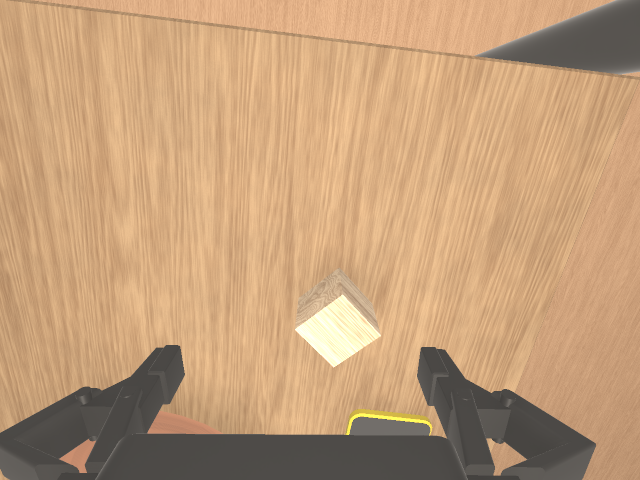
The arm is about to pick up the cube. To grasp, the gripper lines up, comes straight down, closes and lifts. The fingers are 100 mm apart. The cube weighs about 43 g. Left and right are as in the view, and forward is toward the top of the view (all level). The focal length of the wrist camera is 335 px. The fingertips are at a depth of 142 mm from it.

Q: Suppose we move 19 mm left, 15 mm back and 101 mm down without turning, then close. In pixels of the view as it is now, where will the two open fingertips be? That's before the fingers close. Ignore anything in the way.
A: [213, 281] and [351, 282]

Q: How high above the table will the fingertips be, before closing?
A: 15 mm

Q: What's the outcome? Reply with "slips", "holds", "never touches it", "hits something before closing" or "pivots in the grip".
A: hits something before closing

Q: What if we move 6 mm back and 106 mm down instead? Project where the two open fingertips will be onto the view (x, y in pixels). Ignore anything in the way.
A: [240, 267] and [377, 268]

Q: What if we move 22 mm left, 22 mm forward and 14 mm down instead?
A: [138, 297] and [365, 298]
